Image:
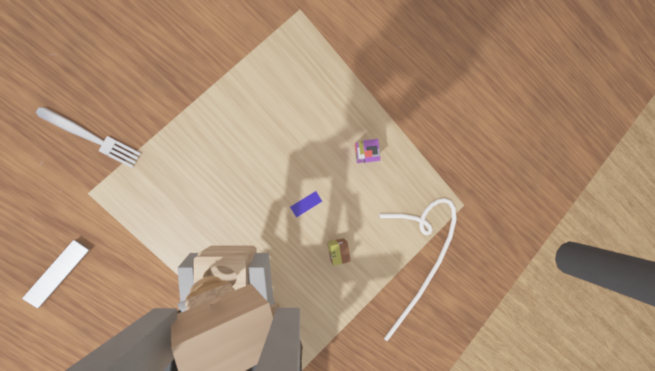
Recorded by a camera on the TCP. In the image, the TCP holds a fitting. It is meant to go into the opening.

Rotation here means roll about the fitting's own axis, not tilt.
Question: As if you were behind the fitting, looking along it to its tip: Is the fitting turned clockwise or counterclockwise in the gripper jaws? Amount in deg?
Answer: Counterclockwise, 15°
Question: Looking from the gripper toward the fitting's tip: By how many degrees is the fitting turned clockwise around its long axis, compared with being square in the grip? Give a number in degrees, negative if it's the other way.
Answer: -15
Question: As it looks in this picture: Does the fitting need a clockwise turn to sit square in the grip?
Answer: Yes
